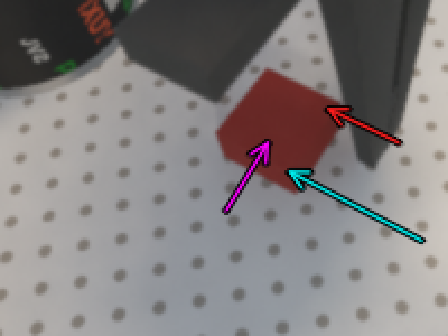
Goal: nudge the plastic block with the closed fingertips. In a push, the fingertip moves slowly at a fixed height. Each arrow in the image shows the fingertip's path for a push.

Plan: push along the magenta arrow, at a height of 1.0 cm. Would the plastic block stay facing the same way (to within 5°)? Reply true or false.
true
